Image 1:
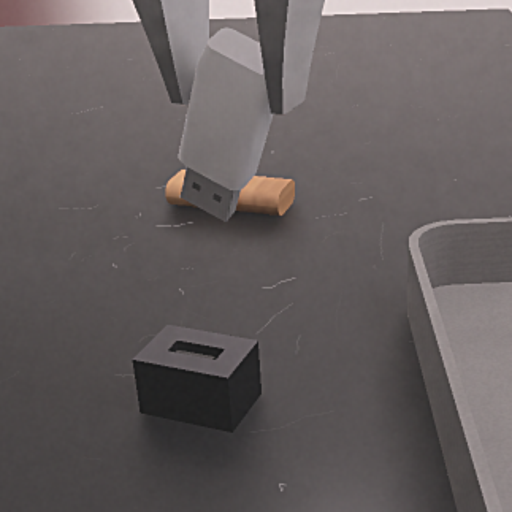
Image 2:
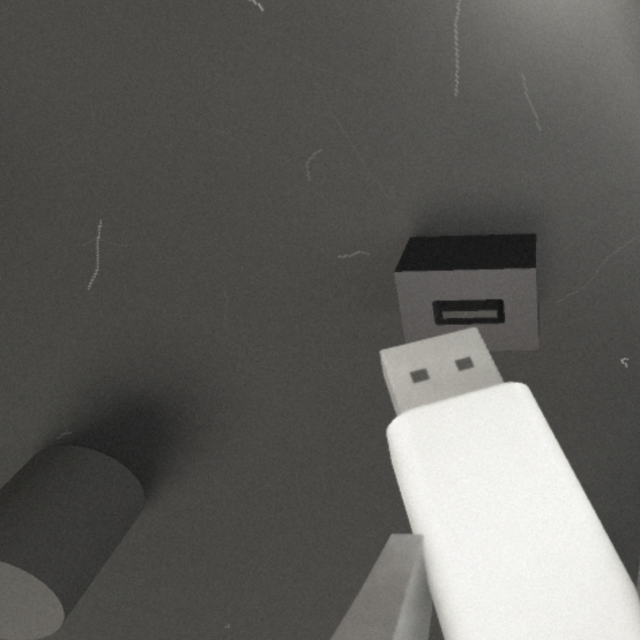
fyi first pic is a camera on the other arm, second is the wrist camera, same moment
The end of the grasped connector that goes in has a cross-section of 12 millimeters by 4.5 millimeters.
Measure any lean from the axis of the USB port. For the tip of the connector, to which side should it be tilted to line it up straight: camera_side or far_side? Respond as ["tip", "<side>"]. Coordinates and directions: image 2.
["tip", "far_side"]
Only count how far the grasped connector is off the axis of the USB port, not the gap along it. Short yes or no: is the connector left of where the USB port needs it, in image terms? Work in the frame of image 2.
Yes
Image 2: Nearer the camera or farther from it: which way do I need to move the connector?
Farther from it.
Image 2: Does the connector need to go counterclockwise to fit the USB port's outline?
Yes
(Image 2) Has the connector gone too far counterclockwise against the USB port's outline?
No
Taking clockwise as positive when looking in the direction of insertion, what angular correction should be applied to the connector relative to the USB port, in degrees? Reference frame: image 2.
-2°
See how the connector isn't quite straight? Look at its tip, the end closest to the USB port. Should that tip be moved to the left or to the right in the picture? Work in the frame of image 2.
Right
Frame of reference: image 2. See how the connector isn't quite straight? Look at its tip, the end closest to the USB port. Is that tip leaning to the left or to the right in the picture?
Left
